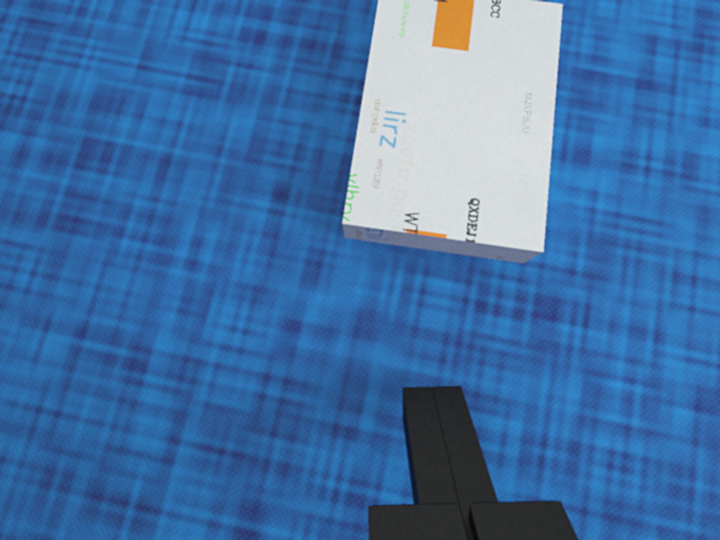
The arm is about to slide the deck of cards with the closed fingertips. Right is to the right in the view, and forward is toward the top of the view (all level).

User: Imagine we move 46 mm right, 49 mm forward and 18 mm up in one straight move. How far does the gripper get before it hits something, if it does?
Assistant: All the way

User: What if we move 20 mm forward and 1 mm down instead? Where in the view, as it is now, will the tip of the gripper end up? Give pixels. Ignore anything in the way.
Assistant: (428, 330)

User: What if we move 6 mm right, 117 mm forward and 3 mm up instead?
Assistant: (438, 40)

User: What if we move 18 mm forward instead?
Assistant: (428, 337)
